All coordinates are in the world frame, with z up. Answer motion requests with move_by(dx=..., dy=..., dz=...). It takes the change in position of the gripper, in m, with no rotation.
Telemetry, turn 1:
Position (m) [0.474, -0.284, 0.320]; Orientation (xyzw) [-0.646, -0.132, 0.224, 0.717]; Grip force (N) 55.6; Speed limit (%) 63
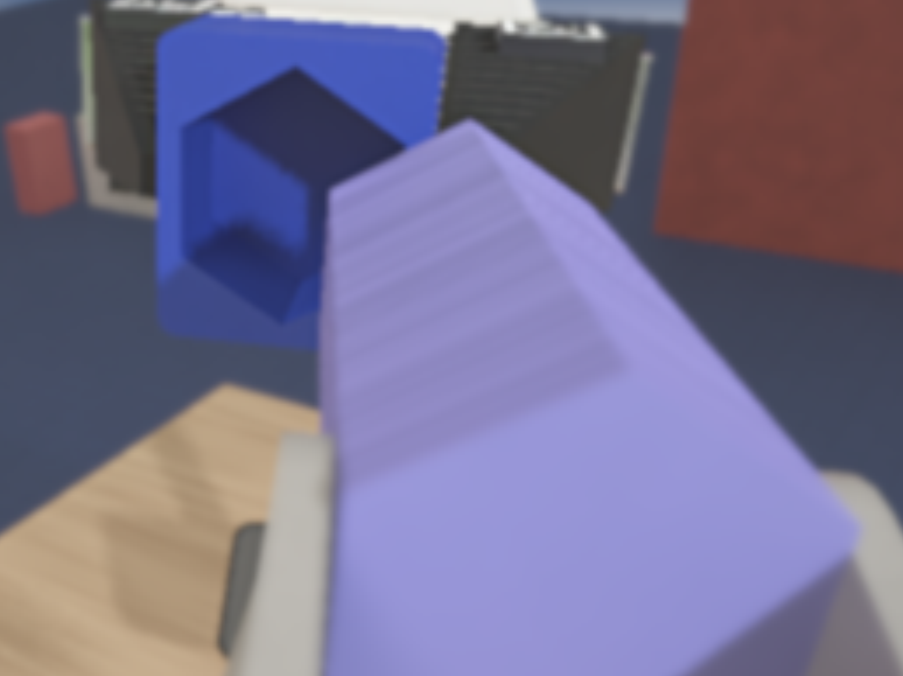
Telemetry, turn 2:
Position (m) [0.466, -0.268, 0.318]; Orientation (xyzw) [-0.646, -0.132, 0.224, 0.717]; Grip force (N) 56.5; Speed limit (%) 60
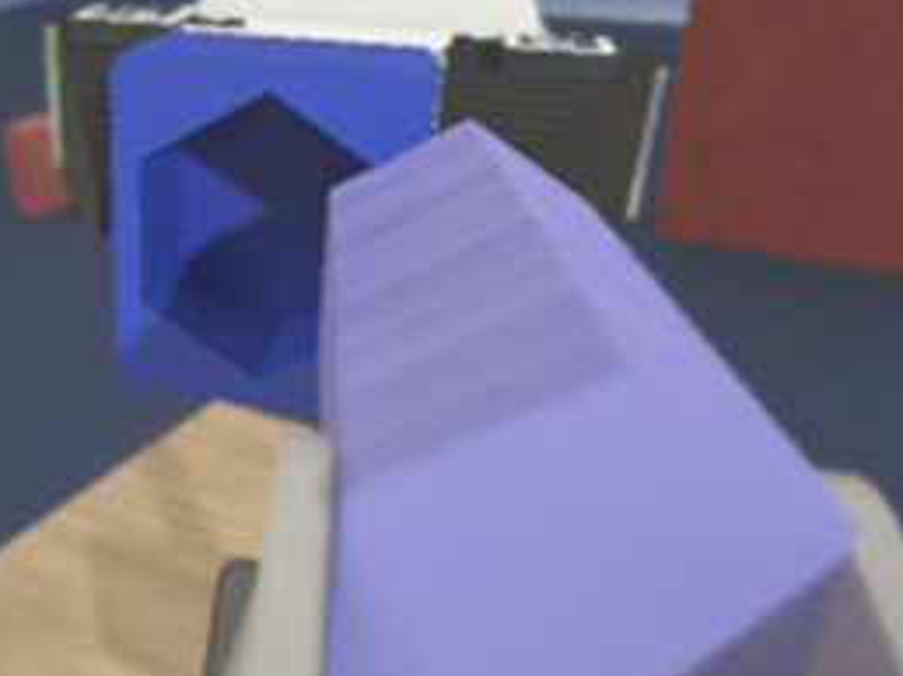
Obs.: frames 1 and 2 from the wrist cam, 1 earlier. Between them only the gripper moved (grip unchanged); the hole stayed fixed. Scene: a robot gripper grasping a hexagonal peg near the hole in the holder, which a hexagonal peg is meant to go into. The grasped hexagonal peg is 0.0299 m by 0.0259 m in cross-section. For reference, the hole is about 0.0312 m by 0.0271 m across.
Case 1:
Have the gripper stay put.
move_by(dx=0.000, dy=0.000, dz=0.000)

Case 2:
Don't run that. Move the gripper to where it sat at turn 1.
move_by(dx=0.008, dy=-0.016, dz=0.002)
